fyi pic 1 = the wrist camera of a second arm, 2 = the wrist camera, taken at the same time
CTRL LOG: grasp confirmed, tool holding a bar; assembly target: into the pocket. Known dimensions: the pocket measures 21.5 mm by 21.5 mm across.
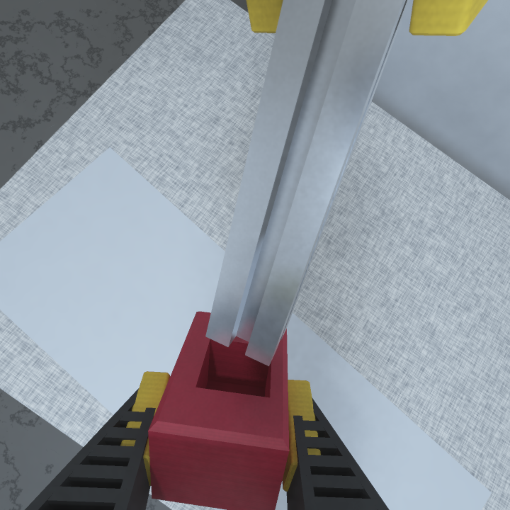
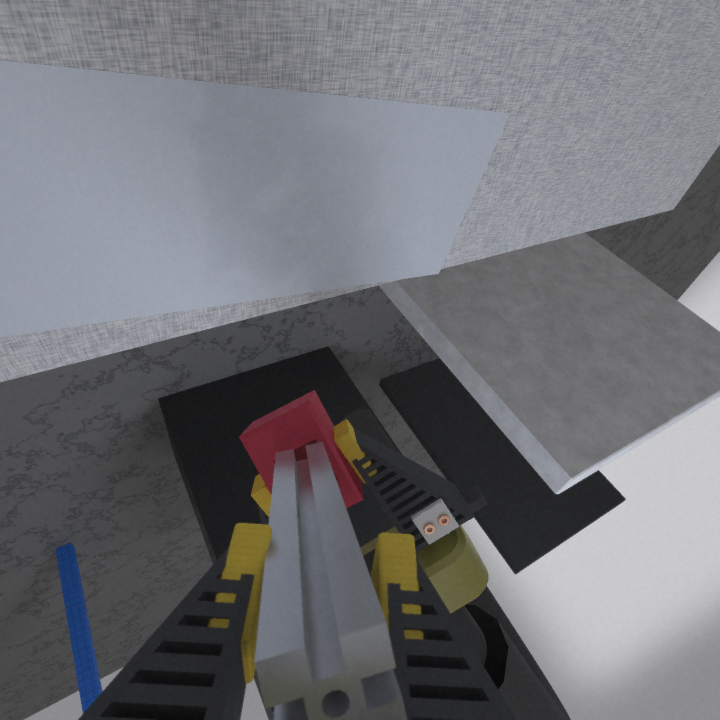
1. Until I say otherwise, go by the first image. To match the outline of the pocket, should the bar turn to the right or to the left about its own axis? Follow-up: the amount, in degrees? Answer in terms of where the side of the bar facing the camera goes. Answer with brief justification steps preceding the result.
Across its tip, its midline runs from (220, 318) to (278, 344)
Matched to the pocket, that would run from (217, 323) to (280, 339)
So it's rolled about 16° to the left
Answer: 16° right

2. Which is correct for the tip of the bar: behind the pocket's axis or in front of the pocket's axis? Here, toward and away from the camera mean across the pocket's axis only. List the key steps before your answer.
The first image: tip at (249, 331), pocket at (237, 365)
The second image: tip at (304, 469), pocket at (305, 470)
Let g be the gap along the axis, d the offset away from the first image's camera, and s the offset to the right in the first image
s ≈ 2.4 mm
In the first image it looks 10.2 mm out along the axis: 0.72 g + 0.7 d - 0.01 s = 10.2
In the second image it looks -0.1 mm out along the axis: 0.33 g - 0.67 d - 0.67 s = -0.1
Solving: g = 11.1 mm, d = 3.2 mm
Answer: behind

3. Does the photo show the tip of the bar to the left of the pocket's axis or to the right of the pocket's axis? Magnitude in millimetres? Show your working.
Tip at (249, 331), pocket at (237, 365)
Gap along the axis ≈ 11.2 mm
Pushed straight in, it lands at (245, 358)
Its miss has a component of 7.5 px to the right
Scale that way ≈ 3.13 px/mm
Offset = 7.5 / 3.13 = 2.4 mm
Answer: 2.4 mm right

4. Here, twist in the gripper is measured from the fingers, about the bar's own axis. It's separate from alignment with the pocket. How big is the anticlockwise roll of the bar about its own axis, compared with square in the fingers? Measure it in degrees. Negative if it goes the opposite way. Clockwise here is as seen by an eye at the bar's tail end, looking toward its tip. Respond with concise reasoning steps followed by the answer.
Across its tip, its midline runs from (220, 318) to (278, 344)
Square in the fingers, that would run from (225, 314) to (274, 350)
So it's rolled about 17° anticlockwise
Answer: 17

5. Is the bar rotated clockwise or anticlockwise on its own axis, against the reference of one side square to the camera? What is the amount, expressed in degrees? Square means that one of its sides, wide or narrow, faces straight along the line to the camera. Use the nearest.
10° clockwise

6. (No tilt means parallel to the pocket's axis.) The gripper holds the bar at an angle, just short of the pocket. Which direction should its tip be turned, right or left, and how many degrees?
Right, 8 degrees

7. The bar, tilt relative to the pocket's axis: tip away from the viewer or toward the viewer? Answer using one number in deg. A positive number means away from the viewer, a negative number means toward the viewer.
1
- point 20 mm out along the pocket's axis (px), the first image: (243, 313)
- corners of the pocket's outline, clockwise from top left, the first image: (210, 338), (272, 346), (270, 397), (195, 387)
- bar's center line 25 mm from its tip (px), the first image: (270, 262)
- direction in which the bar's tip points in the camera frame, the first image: [-0.24, 0.86, 0.45]
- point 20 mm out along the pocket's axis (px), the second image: (301, 486)
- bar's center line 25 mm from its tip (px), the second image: (306, 488)
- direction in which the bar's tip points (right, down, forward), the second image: [-0.15, -0.05, 0.99]
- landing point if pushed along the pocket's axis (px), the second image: (306, 461)
